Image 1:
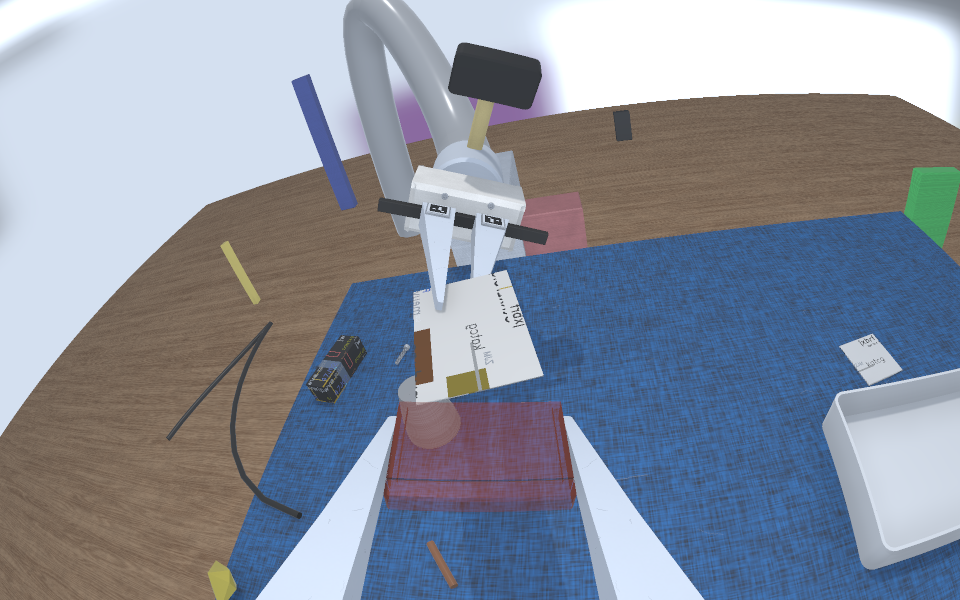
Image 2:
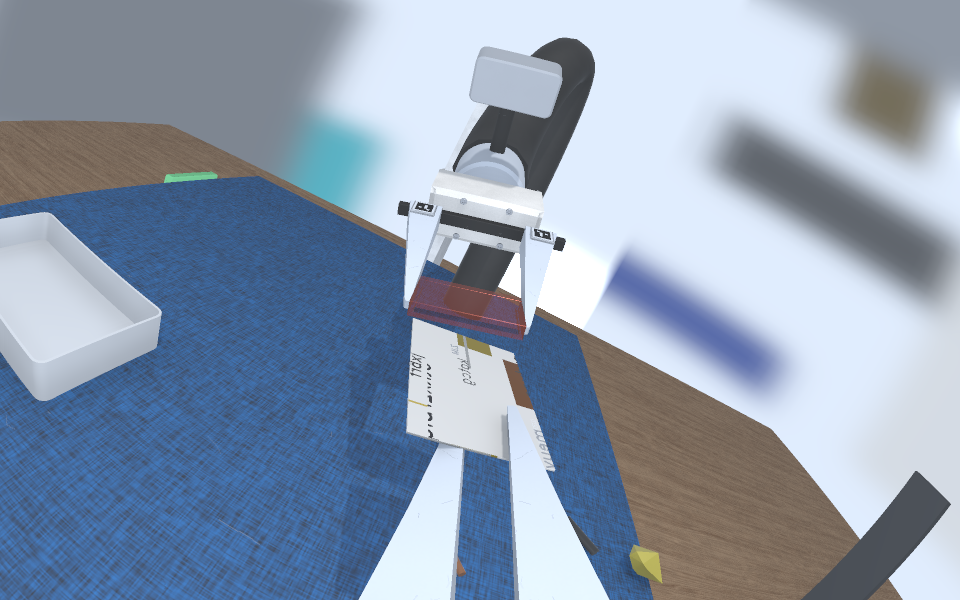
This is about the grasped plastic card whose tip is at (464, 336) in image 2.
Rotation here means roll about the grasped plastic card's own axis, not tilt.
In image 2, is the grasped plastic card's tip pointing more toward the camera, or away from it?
Away
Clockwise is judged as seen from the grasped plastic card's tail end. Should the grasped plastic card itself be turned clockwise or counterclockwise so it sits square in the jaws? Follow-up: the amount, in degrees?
Counterclockwise, 24 degrees
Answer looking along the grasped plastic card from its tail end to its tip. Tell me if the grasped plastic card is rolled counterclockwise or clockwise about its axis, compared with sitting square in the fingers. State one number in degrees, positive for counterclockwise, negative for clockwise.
-24
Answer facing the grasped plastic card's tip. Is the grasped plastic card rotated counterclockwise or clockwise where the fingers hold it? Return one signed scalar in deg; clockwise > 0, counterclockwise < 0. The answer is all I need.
-24
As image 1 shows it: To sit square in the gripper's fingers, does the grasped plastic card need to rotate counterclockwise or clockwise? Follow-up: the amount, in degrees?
Clockwise, 24 degrees
